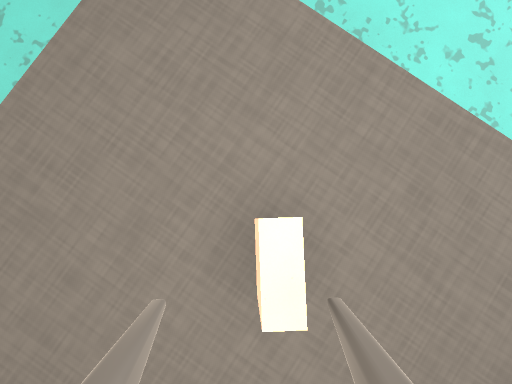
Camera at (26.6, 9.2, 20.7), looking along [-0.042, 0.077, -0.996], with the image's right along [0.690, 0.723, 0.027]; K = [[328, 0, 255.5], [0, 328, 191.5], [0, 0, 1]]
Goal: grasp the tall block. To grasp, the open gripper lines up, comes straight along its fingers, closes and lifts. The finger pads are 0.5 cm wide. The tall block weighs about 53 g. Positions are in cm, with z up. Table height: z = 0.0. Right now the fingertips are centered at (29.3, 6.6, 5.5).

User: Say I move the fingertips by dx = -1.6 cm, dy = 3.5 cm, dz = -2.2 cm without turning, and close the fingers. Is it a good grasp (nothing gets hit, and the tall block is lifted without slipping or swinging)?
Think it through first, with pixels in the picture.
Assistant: Open fingertips: (204, 222) and (341, 222)
Their height above the table: 3.3 cm
Way in: clear.
The fingers overlap it by 4.0 cm from their tips.
Width at the pads: 1.8 cm
Once gripped, the pads press on it head-on.
Weight: about 53 g
Center of mass: (275, 262)
The pads can hold that.
Answer: Yes.

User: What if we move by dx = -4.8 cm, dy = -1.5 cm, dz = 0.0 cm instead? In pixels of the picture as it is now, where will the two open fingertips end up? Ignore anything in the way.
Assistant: (68, 248) and (230, 247)

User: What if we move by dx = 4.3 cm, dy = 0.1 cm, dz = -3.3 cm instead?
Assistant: (236, 344) and (368, 342)
